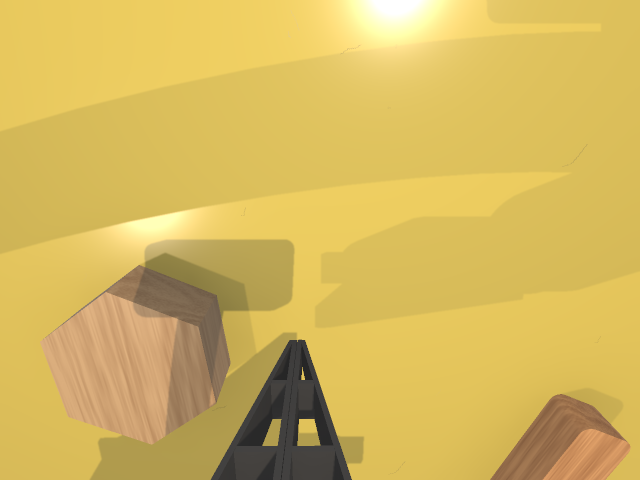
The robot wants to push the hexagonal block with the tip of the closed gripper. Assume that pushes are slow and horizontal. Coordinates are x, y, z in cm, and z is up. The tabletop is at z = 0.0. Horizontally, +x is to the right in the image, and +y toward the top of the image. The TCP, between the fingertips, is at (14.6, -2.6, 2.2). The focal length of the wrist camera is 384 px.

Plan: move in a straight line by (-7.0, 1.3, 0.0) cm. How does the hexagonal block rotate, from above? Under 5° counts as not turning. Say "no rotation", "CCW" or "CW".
CCW

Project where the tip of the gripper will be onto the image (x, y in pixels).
(133, 325)

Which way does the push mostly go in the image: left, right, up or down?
left

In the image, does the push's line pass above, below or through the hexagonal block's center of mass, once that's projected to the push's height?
Above it

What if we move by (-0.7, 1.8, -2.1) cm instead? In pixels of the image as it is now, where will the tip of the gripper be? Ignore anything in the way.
(283, 293)

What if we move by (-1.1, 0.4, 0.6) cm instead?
(269, 352)
